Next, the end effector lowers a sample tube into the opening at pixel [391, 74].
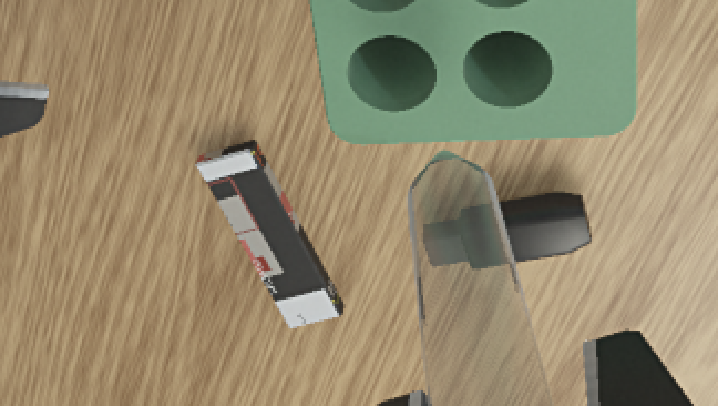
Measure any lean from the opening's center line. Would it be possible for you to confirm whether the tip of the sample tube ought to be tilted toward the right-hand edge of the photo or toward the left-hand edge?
It ought to be tilted toward the right-hand edge.
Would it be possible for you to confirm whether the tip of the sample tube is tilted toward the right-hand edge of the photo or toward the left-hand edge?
It is tilted toward the left-hand edge.
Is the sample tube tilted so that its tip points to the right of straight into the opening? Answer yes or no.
no
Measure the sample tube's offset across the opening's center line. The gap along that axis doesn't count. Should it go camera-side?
Yes.
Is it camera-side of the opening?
No.
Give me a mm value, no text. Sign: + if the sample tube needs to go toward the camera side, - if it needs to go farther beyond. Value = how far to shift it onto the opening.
10.2
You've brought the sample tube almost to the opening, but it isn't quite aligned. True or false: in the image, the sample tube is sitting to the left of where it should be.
False
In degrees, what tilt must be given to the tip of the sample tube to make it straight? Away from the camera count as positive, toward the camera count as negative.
-11°
